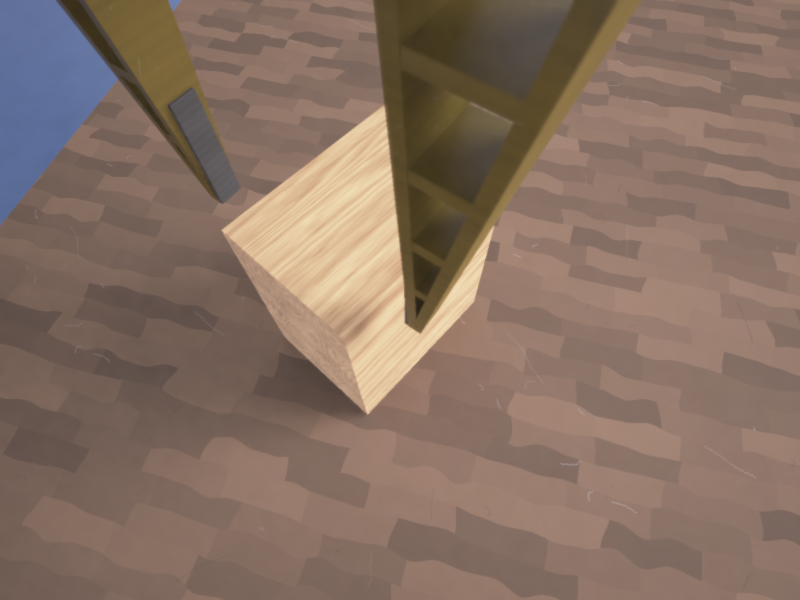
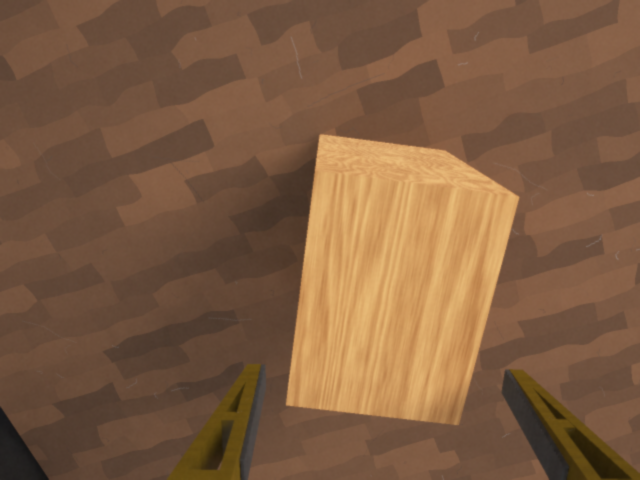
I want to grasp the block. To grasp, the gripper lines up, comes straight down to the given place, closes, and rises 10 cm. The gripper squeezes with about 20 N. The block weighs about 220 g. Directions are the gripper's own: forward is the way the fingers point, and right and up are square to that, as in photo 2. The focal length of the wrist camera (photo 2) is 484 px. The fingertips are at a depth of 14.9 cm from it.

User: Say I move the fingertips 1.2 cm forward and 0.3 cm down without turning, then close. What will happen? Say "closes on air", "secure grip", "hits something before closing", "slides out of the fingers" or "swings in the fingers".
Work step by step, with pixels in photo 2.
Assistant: Open fingertips: [271, 364] and [490, 368]
Their height above the table: 7.7 cm
Way in: clear.
The fingers overlap it by 1.1 cm from their tips.
Width at the pads: 5.6 cm
Once gripped, the pads press on it about 5° from head-on.
Weight: about 220 g
Center of mass: [378, 257], 2.7 cm horizontally from the middle of where it's gripped
The pads can hold that.
Answer: secure grip
